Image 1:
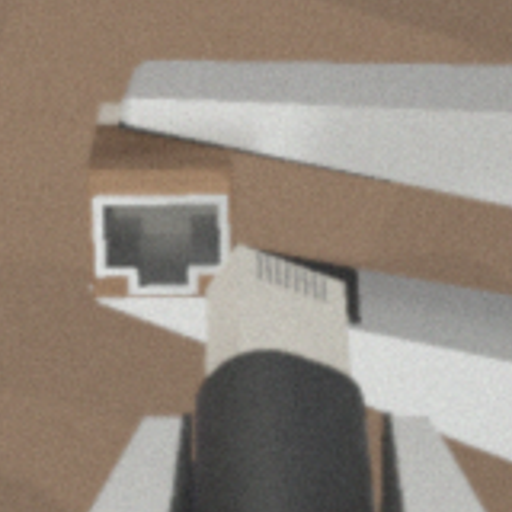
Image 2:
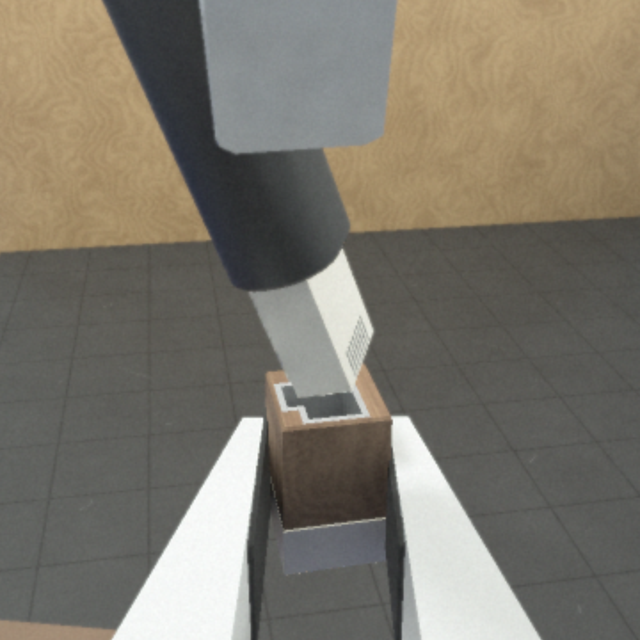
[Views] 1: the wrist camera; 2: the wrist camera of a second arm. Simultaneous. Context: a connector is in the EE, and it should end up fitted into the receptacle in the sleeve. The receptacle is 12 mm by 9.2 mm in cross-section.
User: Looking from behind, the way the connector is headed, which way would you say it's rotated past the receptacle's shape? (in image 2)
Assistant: Clockwise.

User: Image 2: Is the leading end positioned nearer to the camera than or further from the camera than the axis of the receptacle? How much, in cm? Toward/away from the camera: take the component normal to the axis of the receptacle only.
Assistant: 1.1 cm nearer

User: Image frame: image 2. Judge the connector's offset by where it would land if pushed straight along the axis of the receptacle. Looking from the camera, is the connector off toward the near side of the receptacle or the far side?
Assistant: Near side

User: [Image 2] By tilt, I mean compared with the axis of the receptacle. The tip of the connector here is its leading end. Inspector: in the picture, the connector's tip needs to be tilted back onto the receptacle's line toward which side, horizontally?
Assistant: Left

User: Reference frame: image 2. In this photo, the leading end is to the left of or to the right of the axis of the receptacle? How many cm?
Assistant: 0.1 cm right

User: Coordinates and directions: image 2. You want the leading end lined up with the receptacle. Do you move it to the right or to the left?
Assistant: left

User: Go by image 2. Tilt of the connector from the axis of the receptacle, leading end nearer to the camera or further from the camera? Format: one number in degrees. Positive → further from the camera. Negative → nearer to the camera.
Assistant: 4

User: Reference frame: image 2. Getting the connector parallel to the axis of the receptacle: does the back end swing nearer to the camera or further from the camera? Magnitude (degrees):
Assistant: 4° further
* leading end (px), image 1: x=274, y=284
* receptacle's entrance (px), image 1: x=161, y=235
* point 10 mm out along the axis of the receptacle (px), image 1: x=158, y=273
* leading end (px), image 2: x=337, y=365
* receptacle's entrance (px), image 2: x=326, y=392
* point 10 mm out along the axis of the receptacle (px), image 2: x=326, y=326
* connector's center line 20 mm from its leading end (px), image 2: x=276, y=215
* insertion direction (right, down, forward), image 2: [-0.01, 0.90, 0.44]
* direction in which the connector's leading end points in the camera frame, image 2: [0.33, 0.82, 0.47]
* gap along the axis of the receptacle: 1.1 cm
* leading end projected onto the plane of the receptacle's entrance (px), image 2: x=336, y=441
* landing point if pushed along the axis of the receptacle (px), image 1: x=271, y=243

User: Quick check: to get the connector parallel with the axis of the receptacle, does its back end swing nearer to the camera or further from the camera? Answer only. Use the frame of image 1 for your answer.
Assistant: nearer

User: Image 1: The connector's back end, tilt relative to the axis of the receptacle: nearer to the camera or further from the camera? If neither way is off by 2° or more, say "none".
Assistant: further
